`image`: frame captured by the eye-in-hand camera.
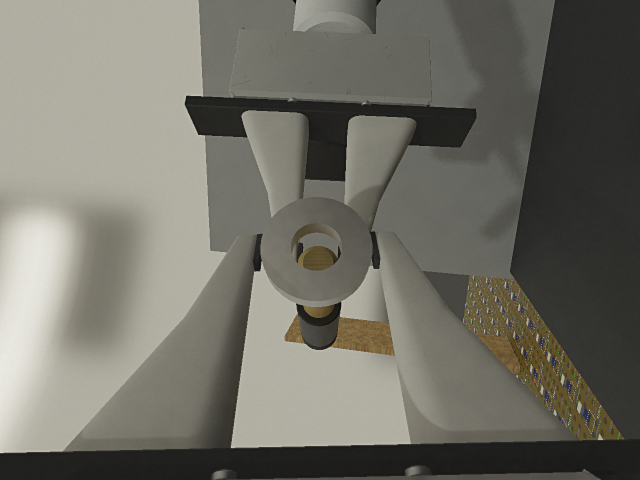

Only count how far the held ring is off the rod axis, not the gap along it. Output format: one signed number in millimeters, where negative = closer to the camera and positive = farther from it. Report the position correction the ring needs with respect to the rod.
2.0
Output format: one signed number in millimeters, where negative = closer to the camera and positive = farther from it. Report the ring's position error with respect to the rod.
-2.0
